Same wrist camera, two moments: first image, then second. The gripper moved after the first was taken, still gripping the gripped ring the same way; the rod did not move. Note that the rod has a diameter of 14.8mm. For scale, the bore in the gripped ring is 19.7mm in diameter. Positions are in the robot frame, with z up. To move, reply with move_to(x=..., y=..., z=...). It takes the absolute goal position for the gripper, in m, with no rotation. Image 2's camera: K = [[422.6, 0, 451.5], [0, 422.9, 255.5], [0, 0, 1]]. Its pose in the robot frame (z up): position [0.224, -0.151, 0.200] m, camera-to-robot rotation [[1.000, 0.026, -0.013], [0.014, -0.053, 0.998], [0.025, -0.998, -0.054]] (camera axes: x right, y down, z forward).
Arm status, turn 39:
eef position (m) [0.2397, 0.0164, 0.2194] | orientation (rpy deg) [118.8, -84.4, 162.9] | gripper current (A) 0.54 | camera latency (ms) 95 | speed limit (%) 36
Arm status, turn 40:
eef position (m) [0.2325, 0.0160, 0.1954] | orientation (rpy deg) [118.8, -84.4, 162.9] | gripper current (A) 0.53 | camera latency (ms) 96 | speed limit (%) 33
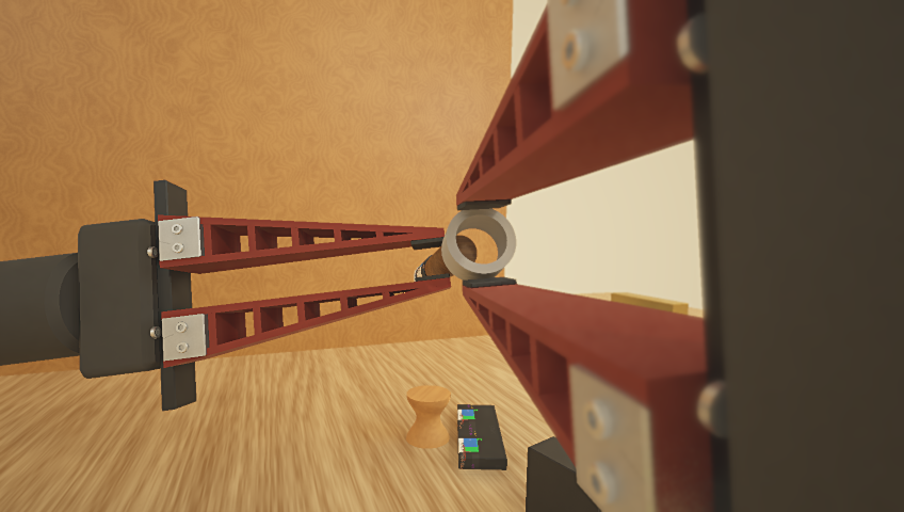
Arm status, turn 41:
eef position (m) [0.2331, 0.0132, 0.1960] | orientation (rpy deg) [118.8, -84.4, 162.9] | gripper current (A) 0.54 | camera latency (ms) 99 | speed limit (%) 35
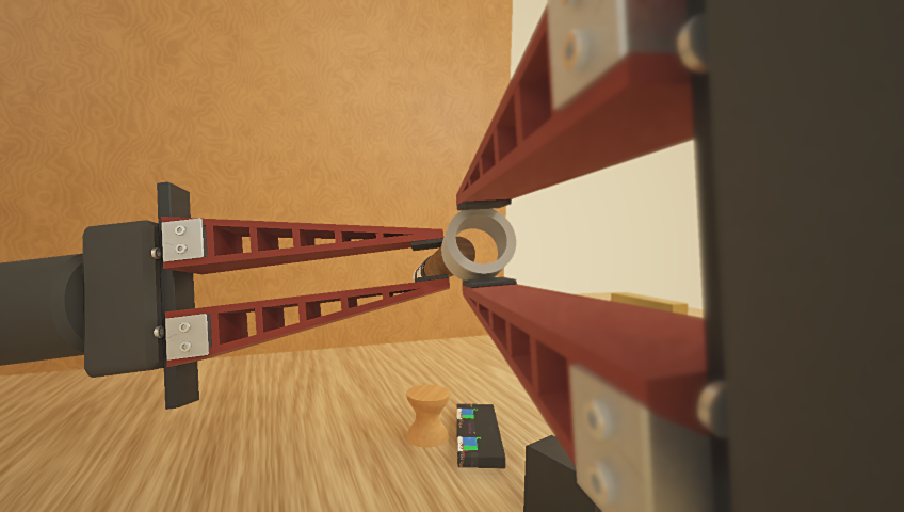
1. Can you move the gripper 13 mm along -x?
move_to(x=0.2201, y=0.0132, z=0.1960)
